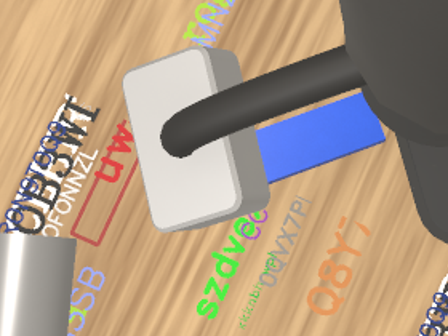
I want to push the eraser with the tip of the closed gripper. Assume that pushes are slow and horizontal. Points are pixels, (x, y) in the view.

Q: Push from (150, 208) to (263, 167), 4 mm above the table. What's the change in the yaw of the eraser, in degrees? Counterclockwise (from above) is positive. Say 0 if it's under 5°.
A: 0
